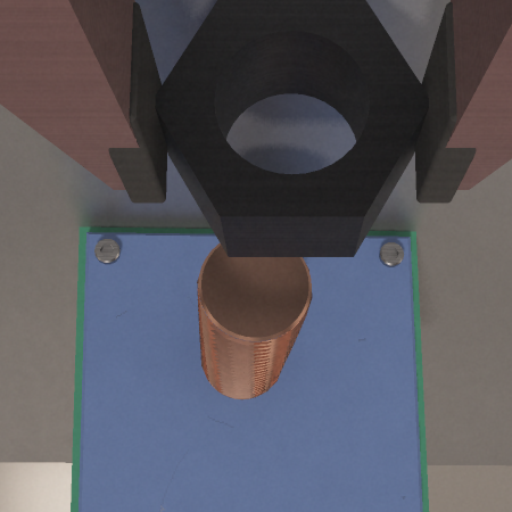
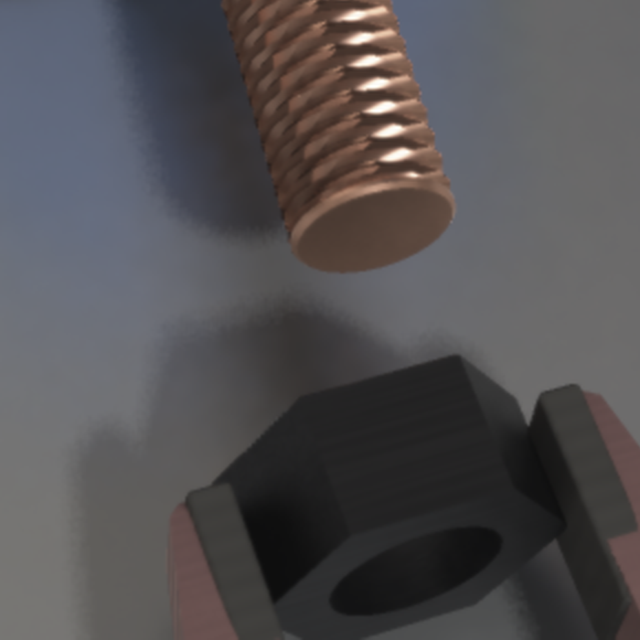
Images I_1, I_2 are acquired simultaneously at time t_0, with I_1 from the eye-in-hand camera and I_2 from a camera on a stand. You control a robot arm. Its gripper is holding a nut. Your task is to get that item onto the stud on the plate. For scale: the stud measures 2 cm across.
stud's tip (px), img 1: (255, 284)
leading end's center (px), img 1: (290, 156)
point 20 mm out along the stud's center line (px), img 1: (262, 246)
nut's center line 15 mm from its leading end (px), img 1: (291, 108)
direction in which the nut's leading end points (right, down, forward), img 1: [0.00, 0.18, 0.98]
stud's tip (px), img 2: (375, 231)
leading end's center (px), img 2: (365, 438)
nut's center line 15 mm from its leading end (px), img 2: (410, 556)
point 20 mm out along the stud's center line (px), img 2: (422, 387)
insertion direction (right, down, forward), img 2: [-0.25, -0.83, 0.50]
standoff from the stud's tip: 18 mm
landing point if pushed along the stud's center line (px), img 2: (326, 302)
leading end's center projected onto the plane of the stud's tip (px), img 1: (281, 200)
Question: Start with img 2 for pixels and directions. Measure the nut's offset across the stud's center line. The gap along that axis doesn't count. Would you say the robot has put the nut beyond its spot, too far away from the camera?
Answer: Yes
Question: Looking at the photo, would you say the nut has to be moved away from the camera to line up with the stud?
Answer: No
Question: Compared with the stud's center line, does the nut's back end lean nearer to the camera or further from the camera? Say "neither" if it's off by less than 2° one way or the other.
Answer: neither
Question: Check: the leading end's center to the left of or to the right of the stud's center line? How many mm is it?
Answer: left, 8 mm
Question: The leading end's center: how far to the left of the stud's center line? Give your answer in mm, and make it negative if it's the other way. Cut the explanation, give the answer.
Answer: +8
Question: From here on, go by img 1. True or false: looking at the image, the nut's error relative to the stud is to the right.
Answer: True
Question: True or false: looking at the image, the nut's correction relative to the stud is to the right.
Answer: False
